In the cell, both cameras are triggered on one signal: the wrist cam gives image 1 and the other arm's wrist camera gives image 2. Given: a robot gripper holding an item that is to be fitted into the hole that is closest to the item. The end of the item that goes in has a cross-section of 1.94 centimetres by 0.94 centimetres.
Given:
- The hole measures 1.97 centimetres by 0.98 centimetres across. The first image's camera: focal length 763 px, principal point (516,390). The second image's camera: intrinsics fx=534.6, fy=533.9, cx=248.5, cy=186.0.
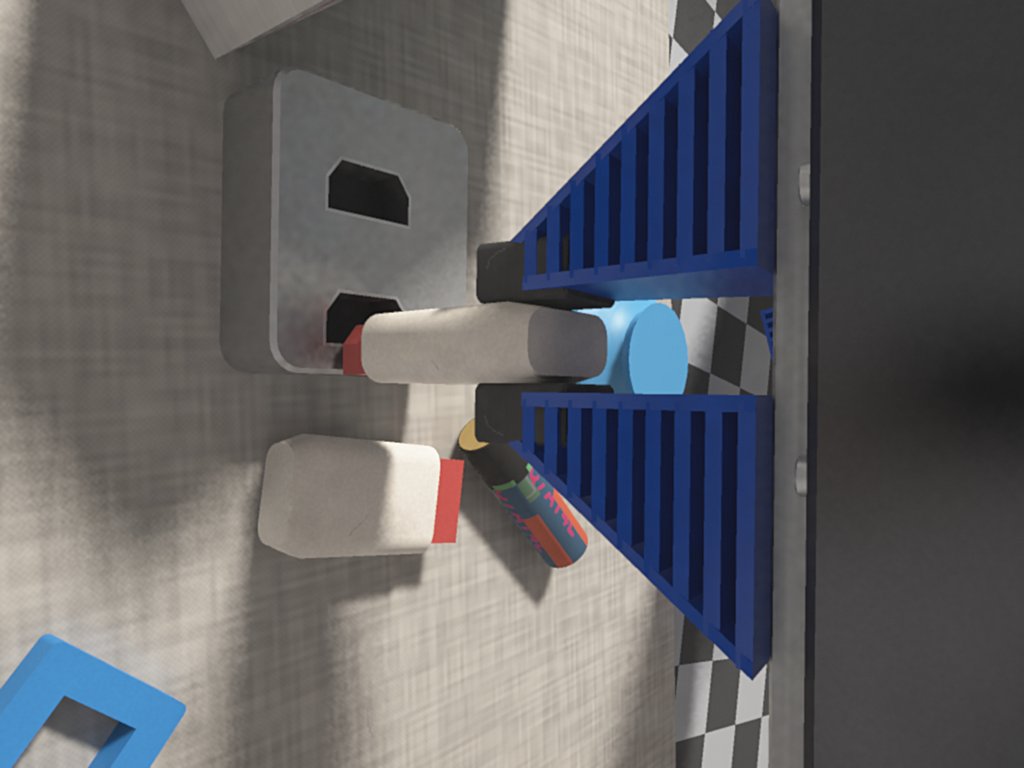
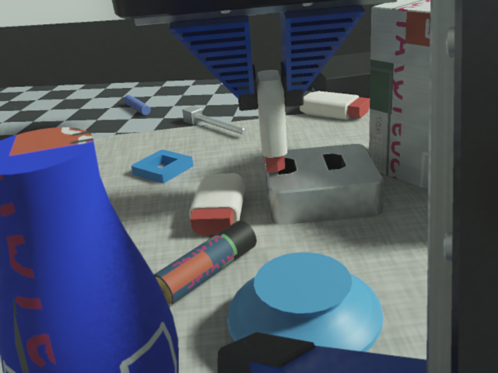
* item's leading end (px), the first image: (383,351)
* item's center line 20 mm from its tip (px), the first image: (453,348)
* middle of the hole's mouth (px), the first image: (368,320)
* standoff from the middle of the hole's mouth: 2 mm
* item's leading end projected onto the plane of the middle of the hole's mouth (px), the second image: (274,168)
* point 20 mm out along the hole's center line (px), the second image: (284,130)

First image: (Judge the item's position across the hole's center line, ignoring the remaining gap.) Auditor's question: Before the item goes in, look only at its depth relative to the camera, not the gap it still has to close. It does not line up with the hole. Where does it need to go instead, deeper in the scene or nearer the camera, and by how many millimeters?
Nearer the camera, 1 mm

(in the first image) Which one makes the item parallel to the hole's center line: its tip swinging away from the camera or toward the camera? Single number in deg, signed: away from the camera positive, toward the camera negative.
-1
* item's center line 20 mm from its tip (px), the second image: (272,127)
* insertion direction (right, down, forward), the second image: [0.09, 0.88, 0.46]
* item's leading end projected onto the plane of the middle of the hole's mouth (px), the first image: (376,352)
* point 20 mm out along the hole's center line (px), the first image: (438,315)

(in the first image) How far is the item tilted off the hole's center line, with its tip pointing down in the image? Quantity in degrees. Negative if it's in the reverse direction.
0

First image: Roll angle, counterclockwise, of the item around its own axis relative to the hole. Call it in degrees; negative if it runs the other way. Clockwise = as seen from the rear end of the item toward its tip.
0

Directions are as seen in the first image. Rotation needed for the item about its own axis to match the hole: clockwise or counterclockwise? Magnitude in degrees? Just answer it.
0°
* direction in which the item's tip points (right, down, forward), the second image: [0.08, 0.89, 0.44]
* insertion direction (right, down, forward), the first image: [-0.76, -0.01, 0.65]
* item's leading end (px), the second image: (274,164)

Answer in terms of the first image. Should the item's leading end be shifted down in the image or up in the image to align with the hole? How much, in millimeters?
6 mm up

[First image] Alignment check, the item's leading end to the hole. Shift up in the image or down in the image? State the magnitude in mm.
6 mm up
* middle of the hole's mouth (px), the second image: (286,165)
